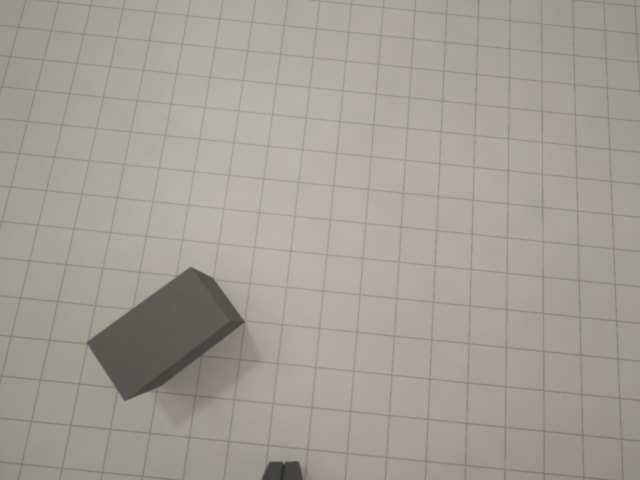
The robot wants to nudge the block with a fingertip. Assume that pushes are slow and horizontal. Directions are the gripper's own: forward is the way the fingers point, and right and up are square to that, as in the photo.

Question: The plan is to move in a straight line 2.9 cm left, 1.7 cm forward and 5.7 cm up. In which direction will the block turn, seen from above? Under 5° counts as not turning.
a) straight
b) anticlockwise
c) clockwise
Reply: b

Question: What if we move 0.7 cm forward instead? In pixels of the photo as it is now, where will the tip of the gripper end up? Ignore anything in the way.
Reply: (285, 465)

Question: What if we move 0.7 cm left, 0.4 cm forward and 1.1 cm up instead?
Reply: (266, 444)
